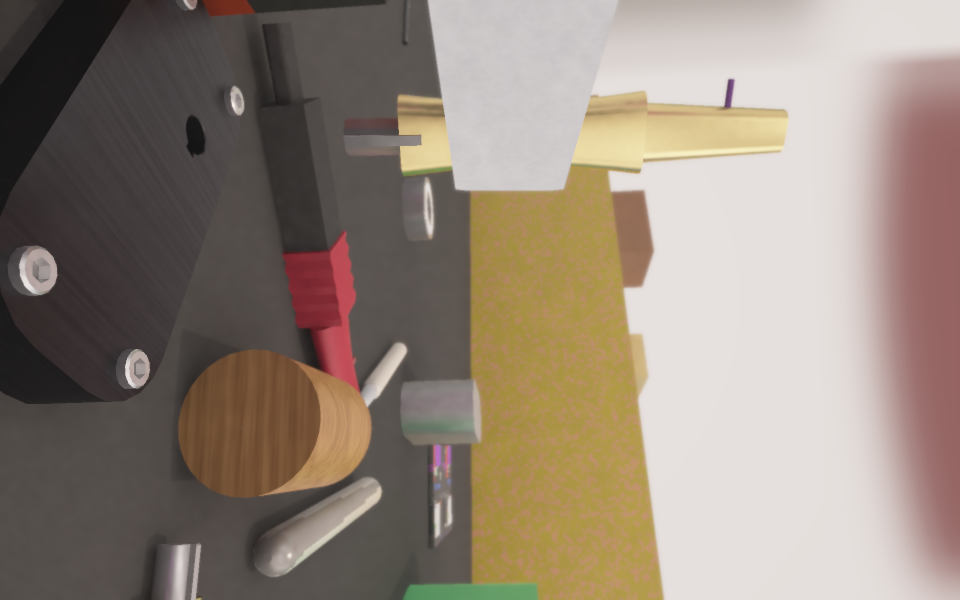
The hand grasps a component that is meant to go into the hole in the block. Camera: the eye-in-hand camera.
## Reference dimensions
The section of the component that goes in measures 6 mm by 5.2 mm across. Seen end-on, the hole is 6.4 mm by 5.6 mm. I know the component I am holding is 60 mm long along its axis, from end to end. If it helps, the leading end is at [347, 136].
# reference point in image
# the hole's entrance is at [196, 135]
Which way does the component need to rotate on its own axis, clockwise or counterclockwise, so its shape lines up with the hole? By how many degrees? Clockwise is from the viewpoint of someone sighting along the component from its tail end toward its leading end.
28° counterclockwise
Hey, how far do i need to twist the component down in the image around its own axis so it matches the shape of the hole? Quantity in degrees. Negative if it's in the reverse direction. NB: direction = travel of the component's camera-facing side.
28
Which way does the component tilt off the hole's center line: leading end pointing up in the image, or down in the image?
Up
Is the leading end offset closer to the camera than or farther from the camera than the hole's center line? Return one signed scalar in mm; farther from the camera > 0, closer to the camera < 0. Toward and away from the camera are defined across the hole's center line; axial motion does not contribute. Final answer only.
-1.7
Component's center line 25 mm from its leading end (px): [524, 134]
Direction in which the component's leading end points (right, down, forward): [-1.00, 0.01, 0.03]
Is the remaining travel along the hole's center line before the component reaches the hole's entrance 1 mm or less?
No
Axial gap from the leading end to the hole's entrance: 22.6 mm
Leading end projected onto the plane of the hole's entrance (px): [192, 145]
